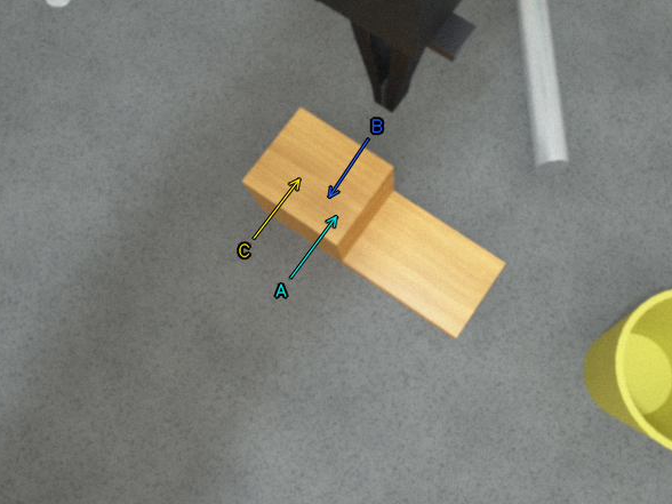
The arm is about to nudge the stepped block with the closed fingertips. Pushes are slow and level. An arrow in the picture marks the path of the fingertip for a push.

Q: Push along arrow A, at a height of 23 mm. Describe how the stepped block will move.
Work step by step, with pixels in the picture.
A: The push goes from (290, 277) to (335, 217).
In the picture, it goes mostly up.
The center of mass is at (346, 206).
The push's line passes through the center of mass.
Pushing up, through the center of mass, slides it with almost no turn.
Answer: It slides along with almost no turn.
